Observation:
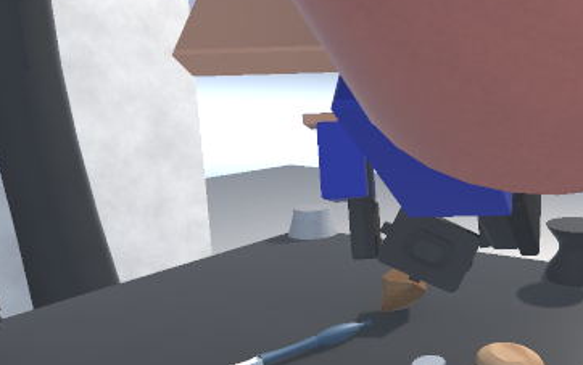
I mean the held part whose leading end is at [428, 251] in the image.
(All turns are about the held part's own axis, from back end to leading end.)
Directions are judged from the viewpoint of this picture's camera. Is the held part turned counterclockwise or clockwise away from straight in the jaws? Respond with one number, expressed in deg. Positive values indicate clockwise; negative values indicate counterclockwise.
+31
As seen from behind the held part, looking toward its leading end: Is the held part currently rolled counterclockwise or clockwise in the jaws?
counterclockwise
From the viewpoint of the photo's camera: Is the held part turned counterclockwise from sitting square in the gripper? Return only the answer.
no
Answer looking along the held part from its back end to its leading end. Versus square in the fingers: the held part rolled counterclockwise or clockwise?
counterclockwise
